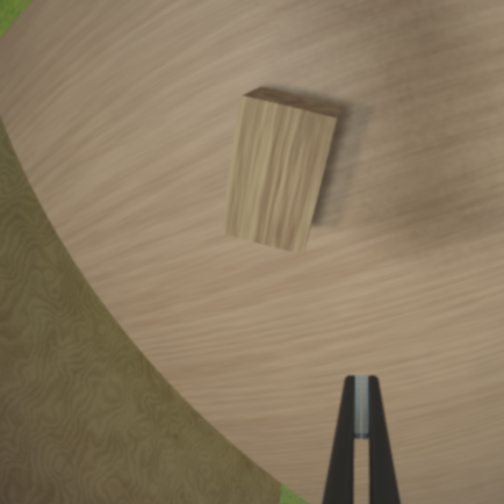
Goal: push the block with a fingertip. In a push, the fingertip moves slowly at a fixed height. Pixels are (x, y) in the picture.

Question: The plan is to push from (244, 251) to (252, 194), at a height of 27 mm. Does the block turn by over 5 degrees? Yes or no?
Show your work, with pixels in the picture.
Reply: In the picture, it goes mostly up.
The center of mass is at (280, 168).
The push's line passes left of the center of mass.
Pushing up, left of the center of mass, turns it clockwise.
Answer: Yes
